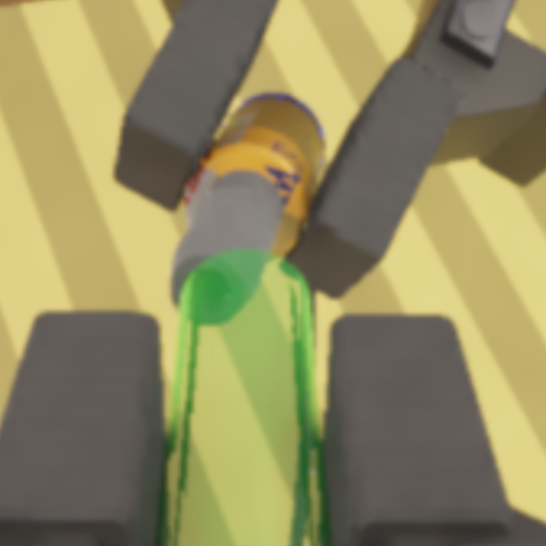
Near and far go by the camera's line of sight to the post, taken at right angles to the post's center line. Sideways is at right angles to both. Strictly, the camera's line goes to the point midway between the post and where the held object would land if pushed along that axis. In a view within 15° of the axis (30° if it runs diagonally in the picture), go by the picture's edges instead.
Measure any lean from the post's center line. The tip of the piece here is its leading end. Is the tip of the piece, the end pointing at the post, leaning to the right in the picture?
No
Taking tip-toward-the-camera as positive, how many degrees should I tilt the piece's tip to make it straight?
-5.6 degrees
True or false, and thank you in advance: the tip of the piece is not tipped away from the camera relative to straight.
True
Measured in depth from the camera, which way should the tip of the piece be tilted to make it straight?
Away from the camera
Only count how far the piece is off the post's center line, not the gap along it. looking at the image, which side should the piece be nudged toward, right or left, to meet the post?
left
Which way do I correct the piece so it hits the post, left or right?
left
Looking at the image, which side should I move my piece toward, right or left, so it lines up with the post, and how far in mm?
Left, 4 mm
